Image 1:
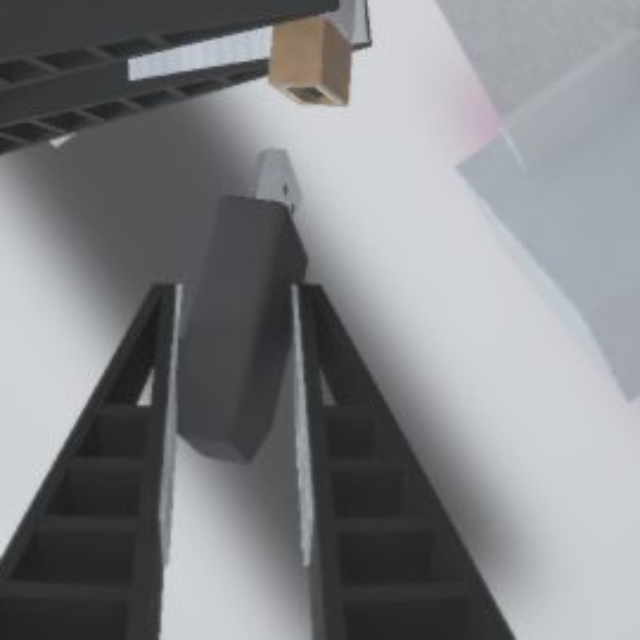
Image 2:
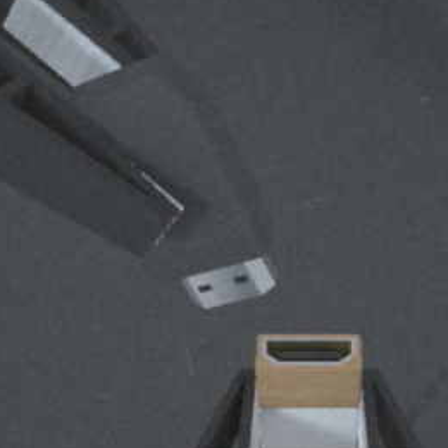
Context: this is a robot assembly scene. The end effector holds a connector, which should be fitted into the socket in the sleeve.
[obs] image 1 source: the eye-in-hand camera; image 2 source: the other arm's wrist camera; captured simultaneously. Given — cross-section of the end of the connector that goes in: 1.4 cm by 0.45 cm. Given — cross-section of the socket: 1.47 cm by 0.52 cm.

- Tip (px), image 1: [279, 170]
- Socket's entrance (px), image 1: [309, 95]
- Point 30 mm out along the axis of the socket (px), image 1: [294, 290]
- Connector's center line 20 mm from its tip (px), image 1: [249, 301]
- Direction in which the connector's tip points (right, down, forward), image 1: [0.22, -0.89, 0.41]
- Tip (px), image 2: [235, 293]
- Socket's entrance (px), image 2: [308, 351]
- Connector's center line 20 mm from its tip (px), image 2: [180, 197]
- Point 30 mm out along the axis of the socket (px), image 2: [308, 205]
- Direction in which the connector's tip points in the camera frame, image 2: [0.35, 0.67, 0.65]
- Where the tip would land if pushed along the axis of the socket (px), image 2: [240, 352]
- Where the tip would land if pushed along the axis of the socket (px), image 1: [287, 79]
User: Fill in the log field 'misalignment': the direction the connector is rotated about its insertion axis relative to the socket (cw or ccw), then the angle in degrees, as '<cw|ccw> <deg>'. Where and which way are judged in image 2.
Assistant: cw 4
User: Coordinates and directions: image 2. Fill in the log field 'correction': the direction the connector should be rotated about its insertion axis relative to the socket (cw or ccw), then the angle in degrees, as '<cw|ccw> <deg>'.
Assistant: ccw 4
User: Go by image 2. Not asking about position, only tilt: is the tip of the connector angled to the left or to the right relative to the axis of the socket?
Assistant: Right
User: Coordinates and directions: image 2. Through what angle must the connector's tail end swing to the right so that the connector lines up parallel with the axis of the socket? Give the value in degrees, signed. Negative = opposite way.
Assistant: +20
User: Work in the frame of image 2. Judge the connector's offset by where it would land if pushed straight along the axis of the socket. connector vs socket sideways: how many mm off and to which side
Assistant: 11.7 mm, left
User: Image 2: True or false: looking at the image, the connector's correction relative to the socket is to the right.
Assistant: True
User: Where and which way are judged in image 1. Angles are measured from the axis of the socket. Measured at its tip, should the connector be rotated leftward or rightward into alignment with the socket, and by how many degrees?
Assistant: Leftward, 7°
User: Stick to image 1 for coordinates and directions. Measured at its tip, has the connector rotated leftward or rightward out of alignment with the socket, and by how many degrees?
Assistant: Rightward, 7°
